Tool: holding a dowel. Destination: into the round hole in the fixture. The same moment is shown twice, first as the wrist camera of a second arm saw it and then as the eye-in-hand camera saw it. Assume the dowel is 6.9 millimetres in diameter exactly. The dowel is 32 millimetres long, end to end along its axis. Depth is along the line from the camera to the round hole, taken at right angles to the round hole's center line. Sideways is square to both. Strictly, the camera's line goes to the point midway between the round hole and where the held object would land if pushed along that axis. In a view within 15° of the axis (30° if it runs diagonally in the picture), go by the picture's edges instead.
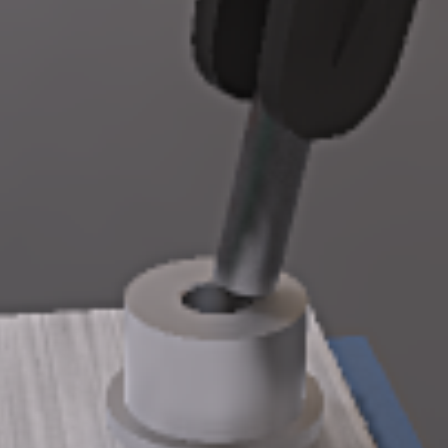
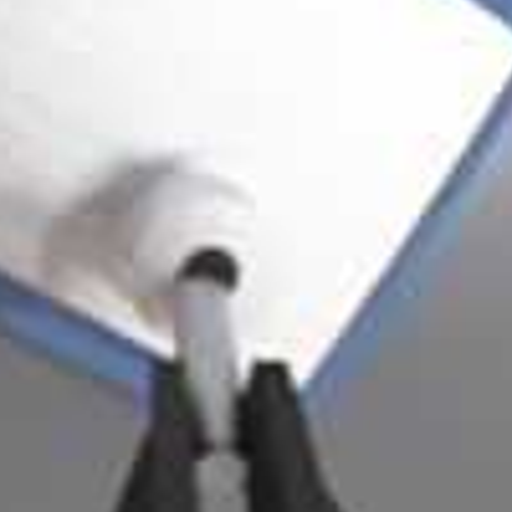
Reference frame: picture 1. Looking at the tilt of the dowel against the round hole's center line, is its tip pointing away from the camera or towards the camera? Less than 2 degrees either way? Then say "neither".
neither
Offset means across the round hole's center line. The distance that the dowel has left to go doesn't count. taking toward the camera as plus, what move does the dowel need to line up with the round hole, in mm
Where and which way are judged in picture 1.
+1.0 mm
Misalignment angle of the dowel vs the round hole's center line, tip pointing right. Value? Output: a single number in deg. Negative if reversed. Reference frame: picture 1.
-11
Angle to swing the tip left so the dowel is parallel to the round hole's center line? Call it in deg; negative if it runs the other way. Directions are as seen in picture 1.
-11
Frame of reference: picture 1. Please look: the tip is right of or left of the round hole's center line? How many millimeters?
2.8 mm right
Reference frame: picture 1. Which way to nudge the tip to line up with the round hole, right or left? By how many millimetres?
2.8 mm left
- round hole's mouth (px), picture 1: (216, 297)
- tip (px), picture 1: (243, 287)
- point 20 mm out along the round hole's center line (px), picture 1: (219, 115)
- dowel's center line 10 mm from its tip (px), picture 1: (263, 200)
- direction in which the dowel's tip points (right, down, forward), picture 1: [-0.20, 0.94, 0.27]
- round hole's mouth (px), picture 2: (209, 276)
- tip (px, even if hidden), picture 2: (200, 300)
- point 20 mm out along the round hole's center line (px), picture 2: (248, 348)
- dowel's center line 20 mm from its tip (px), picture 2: (212, 400)
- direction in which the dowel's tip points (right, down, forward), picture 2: [0.05, -0.33, 0.94]
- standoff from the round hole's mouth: 0.6 mm
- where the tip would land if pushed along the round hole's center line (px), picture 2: (199, 297)
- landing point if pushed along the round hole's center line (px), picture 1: (242, 293)
